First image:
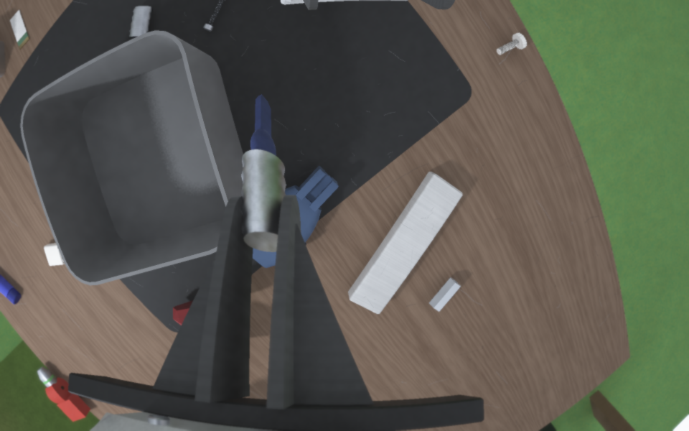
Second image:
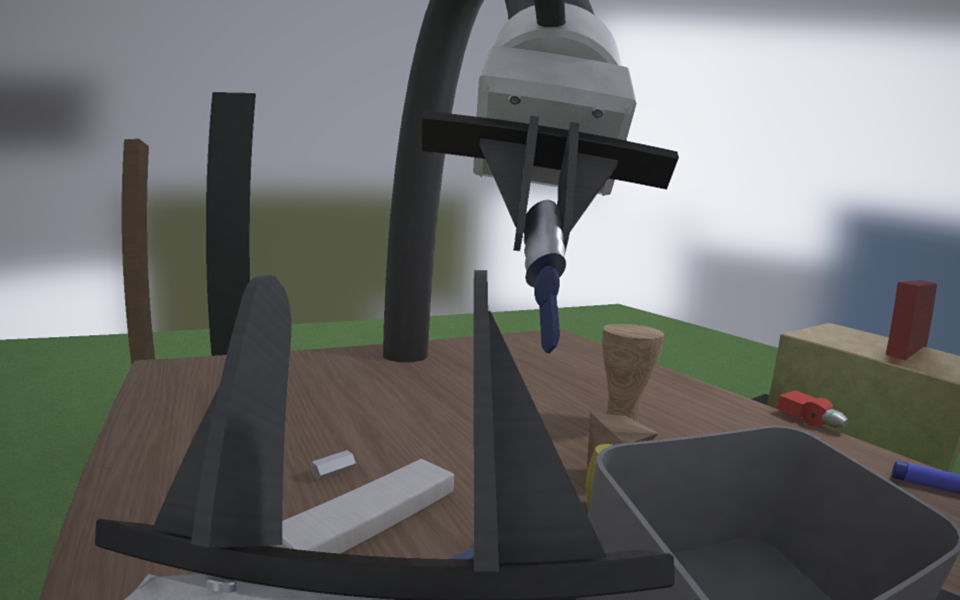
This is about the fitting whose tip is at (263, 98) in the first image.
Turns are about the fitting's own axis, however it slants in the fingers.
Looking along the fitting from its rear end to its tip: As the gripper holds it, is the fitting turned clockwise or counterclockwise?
counterclockwise
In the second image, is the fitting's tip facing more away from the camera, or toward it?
toward
